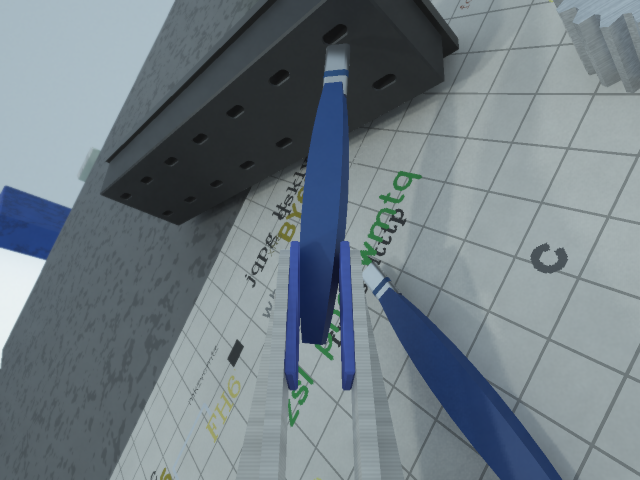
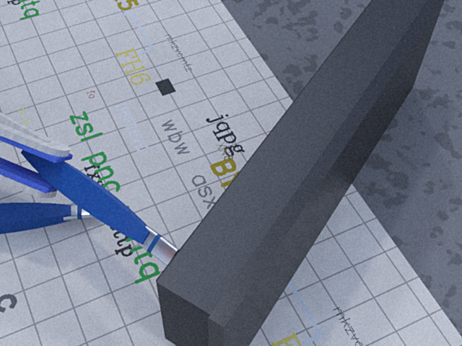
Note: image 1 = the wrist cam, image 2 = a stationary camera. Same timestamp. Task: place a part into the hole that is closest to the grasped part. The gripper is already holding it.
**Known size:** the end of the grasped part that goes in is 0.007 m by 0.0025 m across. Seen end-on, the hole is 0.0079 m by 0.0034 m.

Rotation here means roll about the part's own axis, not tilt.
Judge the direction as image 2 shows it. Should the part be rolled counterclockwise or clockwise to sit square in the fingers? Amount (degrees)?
16° counterclockwise
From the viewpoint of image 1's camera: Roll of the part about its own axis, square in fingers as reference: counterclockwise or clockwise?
counterclockwise
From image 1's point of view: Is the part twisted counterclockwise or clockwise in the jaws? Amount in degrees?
16° counterclockwise
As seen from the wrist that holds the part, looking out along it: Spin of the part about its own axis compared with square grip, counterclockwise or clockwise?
counterclockwise
